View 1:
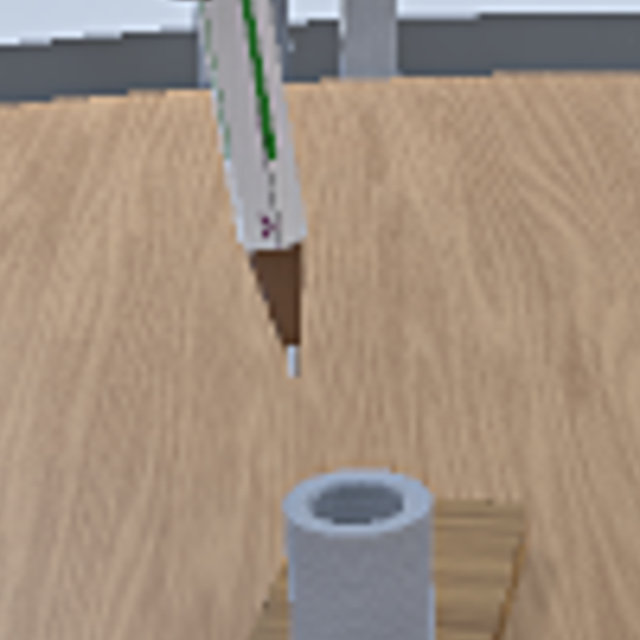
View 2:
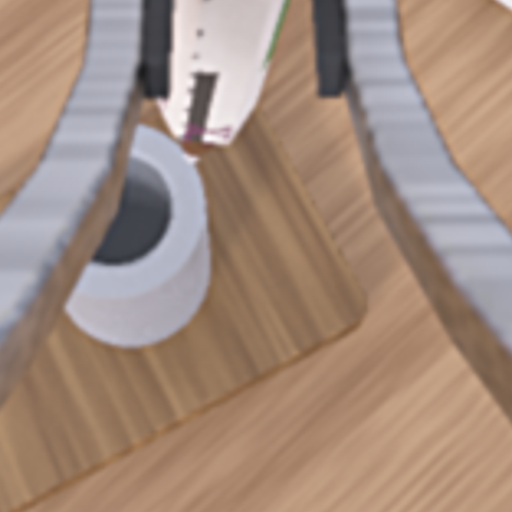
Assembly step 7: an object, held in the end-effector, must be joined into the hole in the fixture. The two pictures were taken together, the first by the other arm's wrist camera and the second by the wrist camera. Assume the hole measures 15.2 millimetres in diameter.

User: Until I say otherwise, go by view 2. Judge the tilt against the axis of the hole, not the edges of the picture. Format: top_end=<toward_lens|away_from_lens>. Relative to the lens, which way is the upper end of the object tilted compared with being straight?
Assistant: top_end=toward_lens
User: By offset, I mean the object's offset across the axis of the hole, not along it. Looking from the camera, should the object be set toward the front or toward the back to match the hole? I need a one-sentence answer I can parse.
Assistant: It should be set toward the back.
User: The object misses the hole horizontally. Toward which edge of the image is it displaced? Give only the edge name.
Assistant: right
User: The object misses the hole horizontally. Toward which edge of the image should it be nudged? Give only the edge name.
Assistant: left
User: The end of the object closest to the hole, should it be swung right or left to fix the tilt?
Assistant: It should be swung right.
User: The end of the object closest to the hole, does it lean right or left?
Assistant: It leans left.
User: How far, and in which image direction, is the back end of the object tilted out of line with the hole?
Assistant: 5° to the right
